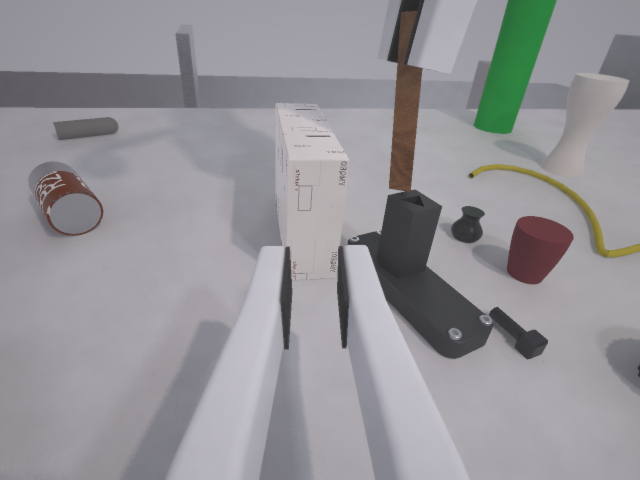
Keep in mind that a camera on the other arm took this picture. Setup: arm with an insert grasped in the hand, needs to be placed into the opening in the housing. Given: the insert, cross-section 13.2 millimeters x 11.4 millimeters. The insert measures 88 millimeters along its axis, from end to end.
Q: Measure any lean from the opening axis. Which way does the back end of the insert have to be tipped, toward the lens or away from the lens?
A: Toward the lens

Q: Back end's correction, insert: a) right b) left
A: a

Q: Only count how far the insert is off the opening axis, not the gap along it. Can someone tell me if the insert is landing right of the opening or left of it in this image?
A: It's landing left of it.

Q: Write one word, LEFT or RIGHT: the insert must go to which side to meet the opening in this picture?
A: RIGHT

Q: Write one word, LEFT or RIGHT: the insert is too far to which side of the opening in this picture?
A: LEFT

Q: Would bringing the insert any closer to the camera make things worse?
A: No

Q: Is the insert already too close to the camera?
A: No
